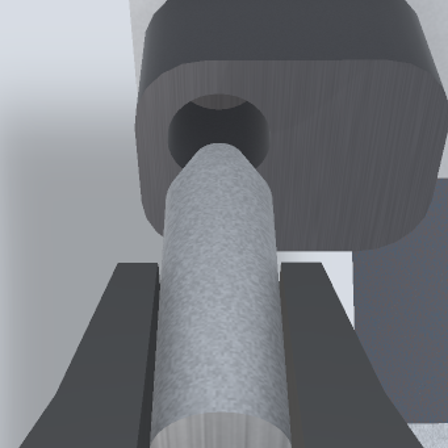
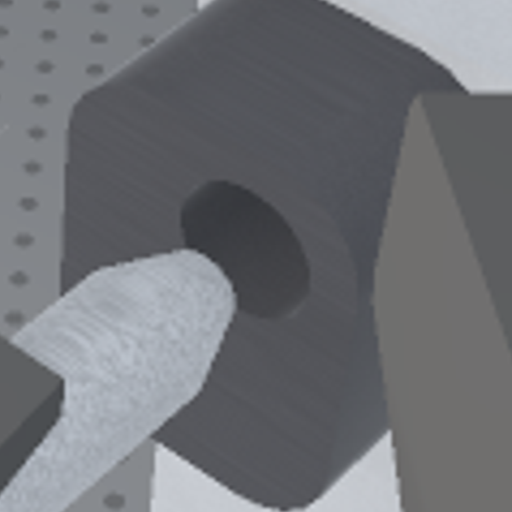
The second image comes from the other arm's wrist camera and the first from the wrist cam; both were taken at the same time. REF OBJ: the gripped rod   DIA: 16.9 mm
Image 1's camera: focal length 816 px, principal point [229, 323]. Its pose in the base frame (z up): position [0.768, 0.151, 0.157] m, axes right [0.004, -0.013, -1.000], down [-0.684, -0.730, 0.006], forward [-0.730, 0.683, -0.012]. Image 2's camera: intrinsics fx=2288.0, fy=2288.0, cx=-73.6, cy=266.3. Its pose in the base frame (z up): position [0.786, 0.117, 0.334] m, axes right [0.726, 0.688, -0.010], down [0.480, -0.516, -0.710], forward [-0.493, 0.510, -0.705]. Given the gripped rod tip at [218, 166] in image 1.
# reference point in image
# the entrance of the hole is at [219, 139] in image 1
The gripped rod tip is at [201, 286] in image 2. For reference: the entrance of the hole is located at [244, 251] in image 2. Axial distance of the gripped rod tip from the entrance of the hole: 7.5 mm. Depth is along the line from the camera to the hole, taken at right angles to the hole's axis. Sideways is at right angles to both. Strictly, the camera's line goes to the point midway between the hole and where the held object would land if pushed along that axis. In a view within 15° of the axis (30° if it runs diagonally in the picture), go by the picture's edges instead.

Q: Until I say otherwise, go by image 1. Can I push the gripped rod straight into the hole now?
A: Yes. It's lined up and straight, so push it straight in.
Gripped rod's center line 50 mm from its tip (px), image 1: [220, 405]
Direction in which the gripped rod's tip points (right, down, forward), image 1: [-0.01, -0.73, 0.68]
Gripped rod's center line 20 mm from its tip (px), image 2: [80, 386]
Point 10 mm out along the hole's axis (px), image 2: [187, 298]
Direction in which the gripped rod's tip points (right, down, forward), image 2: [0.69, -0.52, 0.51]
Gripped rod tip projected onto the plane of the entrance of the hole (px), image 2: [244, 250]
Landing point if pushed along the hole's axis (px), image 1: [218, 140]
